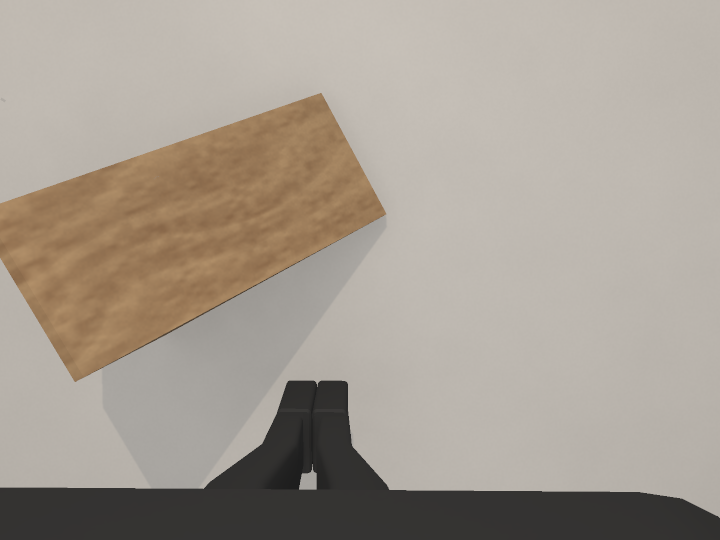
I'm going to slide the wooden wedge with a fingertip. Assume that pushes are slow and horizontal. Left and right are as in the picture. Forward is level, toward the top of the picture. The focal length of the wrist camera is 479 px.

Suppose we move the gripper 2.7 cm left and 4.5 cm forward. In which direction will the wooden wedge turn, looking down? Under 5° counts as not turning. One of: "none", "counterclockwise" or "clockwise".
counterclockwise
